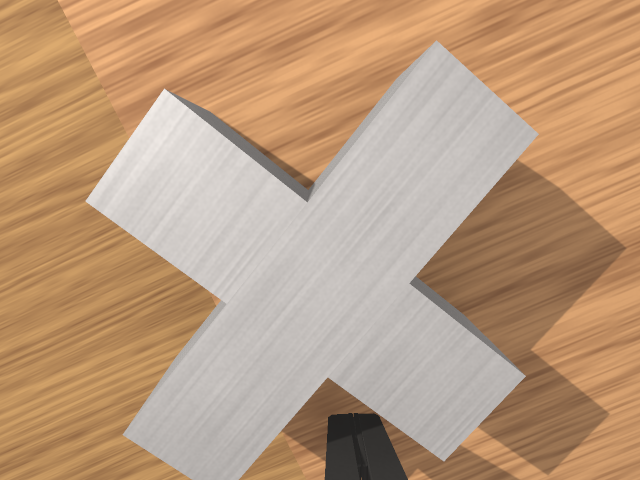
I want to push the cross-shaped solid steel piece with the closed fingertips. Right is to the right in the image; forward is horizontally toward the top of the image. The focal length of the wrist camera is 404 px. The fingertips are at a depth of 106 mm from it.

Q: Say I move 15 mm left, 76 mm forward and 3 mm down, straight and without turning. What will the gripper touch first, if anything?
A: The cross-shaped solid steel piece
